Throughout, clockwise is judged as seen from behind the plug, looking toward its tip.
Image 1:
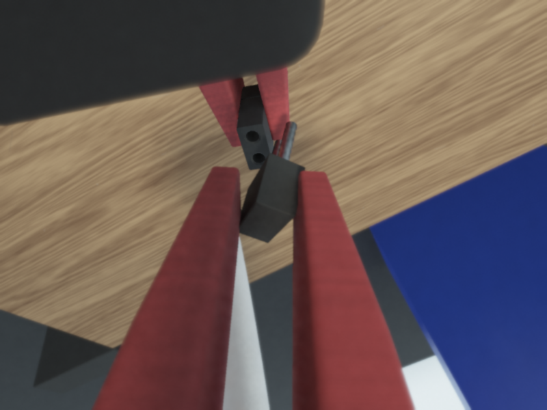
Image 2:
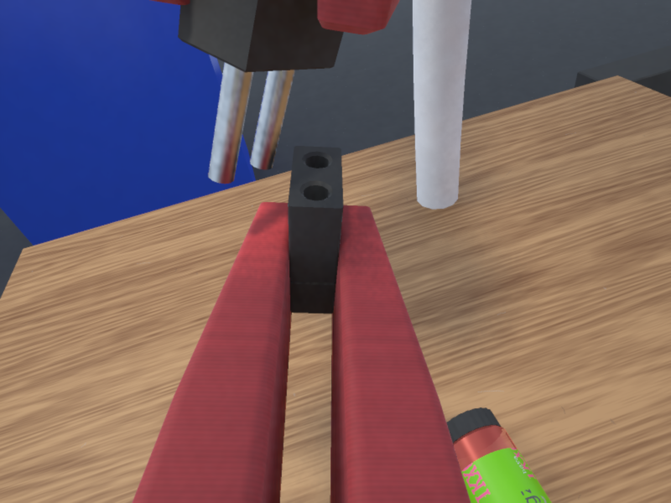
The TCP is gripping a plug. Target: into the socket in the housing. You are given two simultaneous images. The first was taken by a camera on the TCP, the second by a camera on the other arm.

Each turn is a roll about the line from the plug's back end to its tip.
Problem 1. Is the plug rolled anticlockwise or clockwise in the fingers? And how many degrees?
19° clockwise
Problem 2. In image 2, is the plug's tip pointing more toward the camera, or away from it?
Away
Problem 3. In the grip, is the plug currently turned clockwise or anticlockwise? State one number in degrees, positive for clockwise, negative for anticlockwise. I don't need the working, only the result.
19
